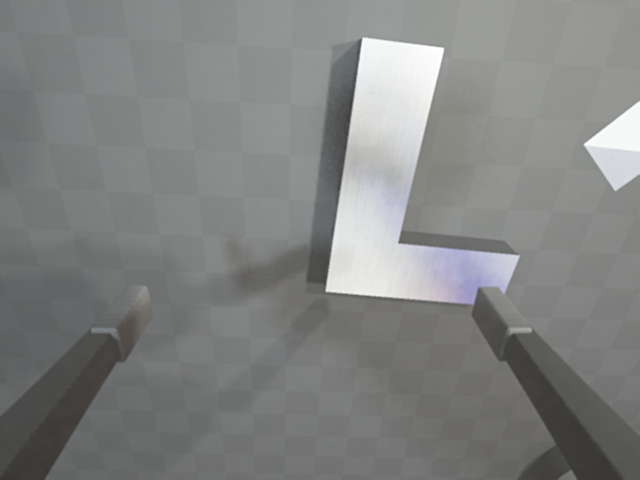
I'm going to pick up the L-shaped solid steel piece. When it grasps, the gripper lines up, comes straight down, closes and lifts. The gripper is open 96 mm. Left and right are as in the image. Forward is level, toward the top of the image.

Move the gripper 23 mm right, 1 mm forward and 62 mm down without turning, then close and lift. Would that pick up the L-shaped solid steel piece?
Yes.
